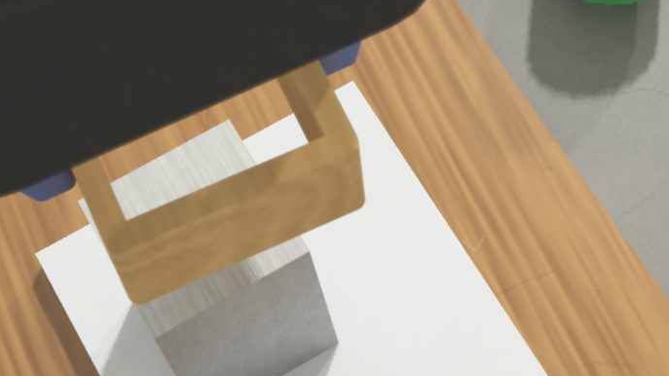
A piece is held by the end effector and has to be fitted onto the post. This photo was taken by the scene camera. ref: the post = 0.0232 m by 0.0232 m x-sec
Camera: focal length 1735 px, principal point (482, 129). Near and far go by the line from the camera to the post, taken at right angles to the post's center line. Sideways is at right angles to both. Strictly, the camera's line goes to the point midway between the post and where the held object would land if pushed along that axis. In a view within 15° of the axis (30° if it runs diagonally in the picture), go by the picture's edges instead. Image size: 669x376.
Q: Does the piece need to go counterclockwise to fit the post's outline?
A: Yes

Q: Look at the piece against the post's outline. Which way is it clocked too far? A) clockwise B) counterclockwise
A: A

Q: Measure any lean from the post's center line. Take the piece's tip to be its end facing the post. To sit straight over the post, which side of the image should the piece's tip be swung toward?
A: Right

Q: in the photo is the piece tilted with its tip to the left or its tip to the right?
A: left

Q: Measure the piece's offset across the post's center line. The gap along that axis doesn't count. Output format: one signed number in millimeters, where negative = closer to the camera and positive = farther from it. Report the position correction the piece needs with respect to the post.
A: 3.2

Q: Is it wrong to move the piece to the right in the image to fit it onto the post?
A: Yes

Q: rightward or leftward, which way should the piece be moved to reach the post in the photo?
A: leftward
